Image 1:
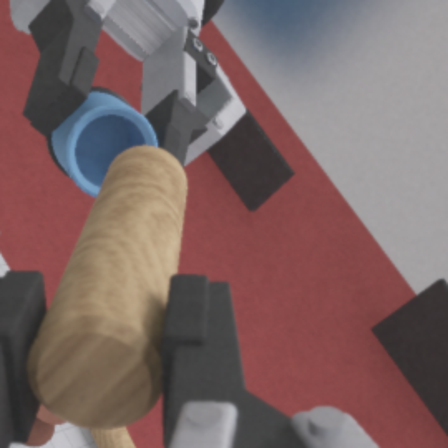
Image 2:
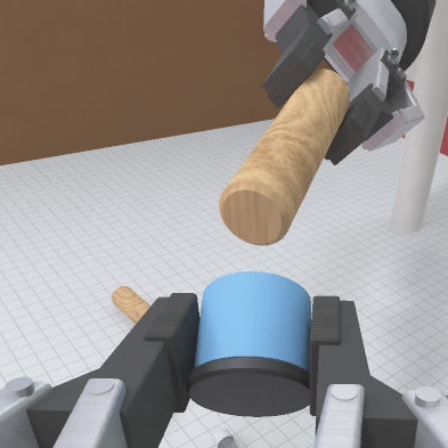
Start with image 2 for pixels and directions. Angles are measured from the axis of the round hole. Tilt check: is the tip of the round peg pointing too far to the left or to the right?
left
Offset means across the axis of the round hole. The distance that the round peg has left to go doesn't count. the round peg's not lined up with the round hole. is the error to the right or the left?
to the left
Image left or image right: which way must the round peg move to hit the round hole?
Image right
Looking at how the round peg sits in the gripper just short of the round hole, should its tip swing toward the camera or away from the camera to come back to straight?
Its tip should swing 15° away from the camera.
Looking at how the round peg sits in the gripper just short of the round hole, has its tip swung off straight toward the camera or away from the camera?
Its tip has swung 15° toward the camera.
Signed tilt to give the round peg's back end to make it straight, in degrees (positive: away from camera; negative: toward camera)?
-15°
